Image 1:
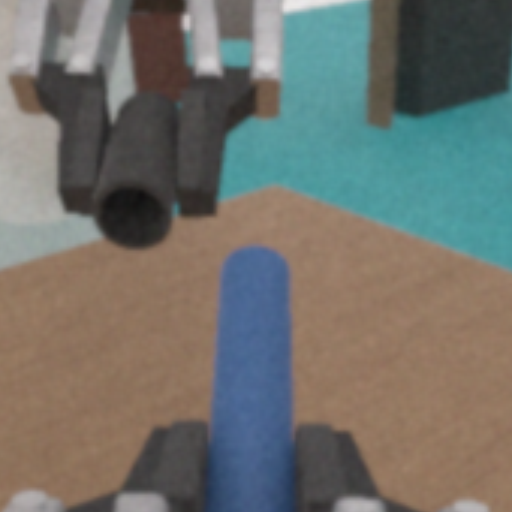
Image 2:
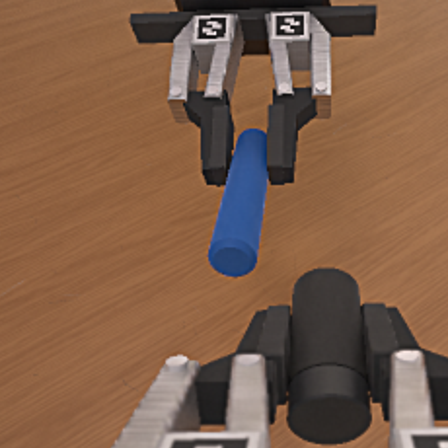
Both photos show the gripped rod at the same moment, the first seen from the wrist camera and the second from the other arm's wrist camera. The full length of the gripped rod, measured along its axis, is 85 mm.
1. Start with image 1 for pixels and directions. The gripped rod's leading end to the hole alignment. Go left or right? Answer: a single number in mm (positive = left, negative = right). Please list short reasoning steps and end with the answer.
Leading end at (255, 269), hole at (132, 216)
Gap along the axis ≈ 17.9 mm
Pushed straight in, it lands at (256, 223)
Its miss has a component of 124.2 px right
Scale that way ≈ 4.19 px/mm
Offset = 124.2 / 4.19 = 29.6 mm
Final answer: +29.6

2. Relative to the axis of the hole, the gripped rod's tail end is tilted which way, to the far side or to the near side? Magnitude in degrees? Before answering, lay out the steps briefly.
If it were straight, the gripped rod would be seen about 37° from end-on
It's seen about 37° from end-on
Its tail end leans 37 - 37 = 0°
Final answer: 0°
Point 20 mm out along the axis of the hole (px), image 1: (122, 267)
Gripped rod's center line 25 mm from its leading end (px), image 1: (253, 344)
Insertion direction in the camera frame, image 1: [0.02, -0.75, 0.67]
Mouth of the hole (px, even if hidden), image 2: (326, 293)
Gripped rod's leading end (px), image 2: (231, 262)
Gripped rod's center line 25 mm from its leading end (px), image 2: (240, 218)
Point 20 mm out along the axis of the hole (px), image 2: (325, 252)
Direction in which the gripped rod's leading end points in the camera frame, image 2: [0.00, 0.66, -0.75]
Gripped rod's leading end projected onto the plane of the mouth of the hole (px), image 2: (224, 299)
